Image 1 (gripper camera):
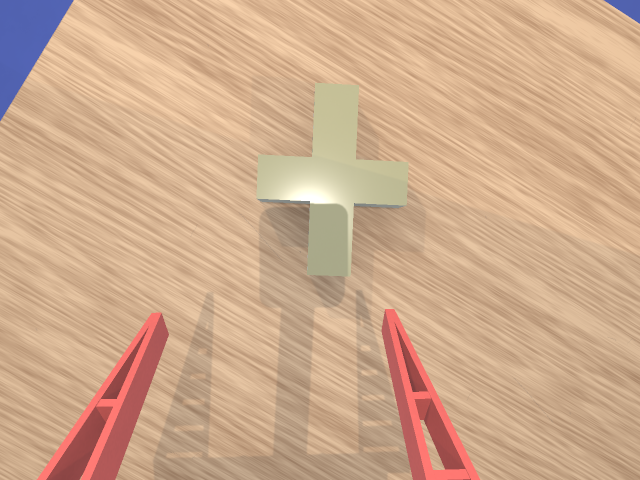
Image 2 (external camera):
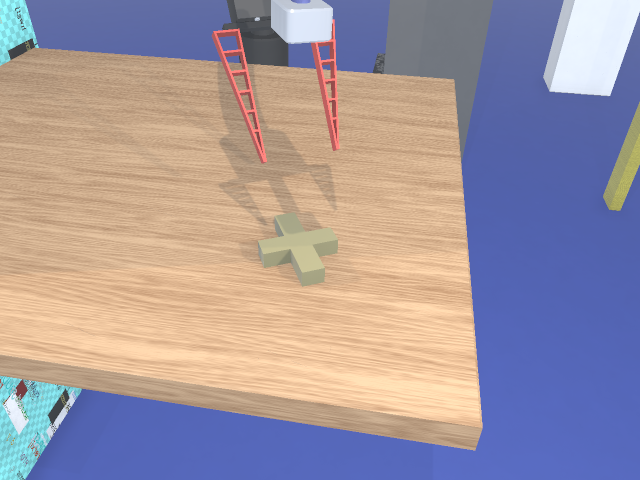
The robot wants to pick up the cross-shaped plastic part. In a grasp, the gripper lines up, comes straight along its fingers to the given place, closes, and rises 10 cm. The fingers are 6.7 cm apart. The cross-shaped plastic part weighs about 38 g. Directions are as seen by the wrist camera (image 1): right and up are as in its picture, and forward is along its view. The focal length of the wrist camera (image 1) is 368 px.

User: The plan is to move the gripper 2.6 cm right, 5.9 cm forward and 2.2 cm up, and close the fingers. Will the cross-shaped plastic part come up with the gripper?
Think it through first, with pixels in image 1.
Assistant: Open fingertips: (275, 248) and (417, 246)
Their height above the table: 1.1 cm
Way in: clear.
The fingers overlap it by 0.9 cm from their tips.
Width at the pads: 2.0 cm
Once gripped, the pads press on it head-on.
Weight: about 38 g
Center of mass: (331, 182)
The pads can hold that.
Answer: Yes
